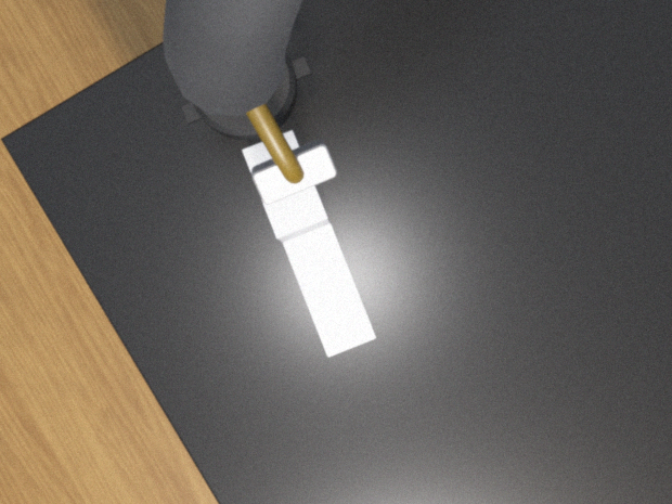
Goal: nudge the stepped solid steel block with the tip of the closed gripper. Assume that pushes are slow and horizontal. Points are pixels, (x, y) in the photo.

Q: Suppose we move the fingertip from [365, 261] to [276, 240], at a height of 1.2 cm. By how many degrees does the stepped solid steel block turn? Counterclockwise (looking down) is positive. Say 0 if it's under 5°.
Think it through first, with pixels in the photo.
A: In the photo, it goes mostly left.
The center of mass is at [297, 212].
The push's line passes below the center of mass.
Pushing left, below the center of mass, turns it clockwise.
Answer: -29
